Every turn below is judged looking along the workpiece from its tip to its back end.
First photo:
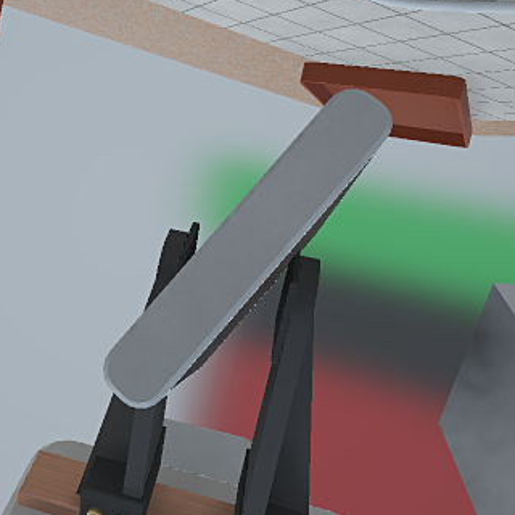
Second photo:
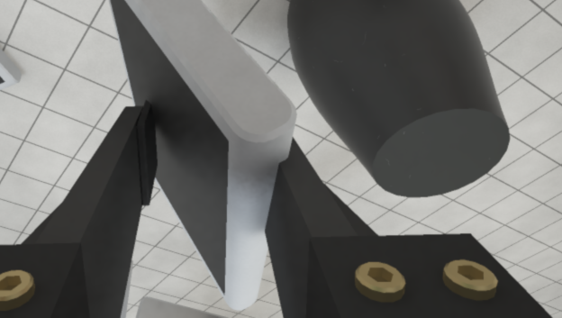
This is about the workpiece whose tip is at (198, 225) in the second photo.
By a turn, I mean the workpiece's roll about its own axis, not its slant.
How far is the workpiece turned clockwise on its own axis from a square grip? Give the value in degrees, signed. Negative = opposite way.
29

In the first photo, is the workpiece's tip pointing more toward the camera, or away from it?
toward

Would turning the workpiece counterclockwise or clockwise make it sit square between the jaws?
counterclockwise
